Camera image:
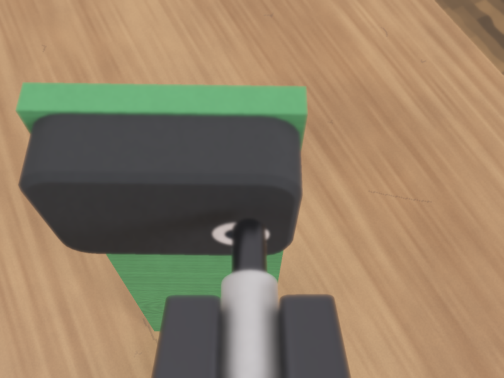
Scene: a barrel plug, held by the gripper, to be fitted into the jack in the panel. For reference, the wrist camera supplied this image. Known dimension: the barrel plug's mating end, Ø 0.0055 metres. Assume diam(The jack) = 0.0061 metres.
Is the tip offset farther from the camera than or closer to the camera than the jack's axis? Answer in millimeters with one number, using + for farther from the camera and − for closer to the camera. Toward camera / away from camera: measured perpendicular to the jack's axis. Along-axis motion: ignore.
-10.7
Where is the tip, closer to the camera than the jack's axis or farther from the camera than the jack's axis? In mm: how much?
10.7 mm closer
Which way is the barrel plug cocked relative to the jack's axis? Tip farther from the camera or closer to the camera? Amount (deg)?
11 deg farther
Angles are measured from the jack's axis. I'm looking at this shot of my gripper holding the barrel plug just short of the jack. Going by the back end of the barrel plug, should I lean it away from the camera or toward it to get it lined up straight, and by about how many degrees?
Away from the camera, 11°
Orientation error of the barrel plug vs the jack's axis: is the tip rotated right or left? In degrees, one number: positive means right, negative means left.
-1
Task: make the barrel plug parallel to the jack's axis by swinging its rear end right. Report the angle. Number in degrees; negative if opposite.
-1
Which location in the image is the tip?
(248, 225)
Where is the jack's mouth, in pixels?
(240, 234)
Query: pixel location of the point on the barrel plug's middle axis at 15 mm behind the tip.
(249, 308)
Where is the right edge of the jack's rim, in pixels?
(257, 234)
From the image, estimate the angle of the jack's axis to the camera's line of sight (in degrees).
67
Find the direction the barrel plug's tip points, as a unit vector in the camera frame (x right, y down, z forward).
[-0.01, -0.78, 0.62]
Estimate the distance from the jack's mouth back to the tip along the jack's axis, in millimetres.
2.9
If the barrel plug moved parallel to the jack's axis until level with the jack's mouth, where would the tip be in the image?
(249, 209)
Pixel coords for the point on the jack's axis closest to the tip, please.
(240, 249)
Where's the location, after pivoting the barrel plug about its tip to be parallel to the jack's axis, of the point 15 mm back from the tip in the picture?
(247, 315)
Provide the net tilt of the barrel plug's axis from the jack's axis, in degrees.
11
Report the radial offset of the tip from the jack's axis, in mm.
10.8
